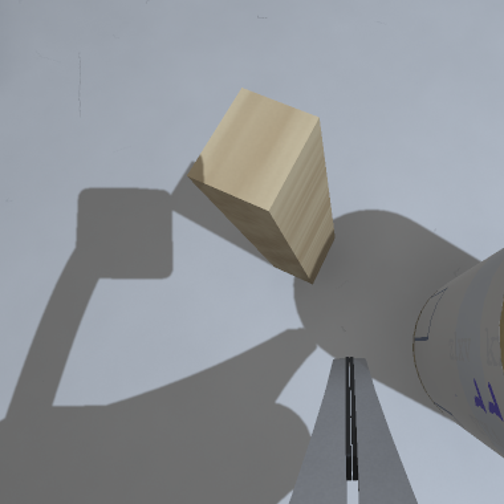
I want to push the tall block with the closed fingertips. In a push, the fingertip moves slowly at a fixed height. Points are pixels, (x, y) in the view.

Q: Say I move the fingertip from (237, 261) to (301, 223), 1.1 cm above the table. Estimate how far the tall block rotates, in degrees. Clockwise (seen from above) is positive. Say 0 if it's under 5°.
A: 15
